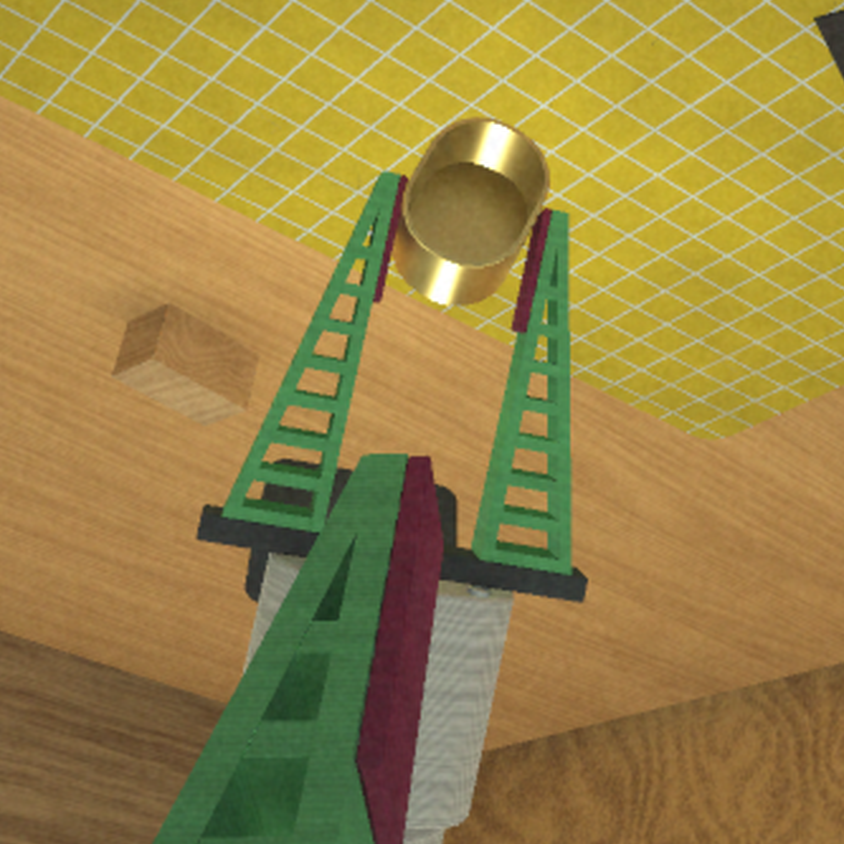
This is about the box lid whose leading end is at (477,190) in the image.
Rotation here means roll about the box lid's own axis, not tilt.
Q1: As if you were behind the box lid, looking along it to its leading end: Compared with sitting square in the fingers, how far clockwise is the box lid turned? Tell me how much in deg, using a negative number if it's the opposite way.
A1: -18
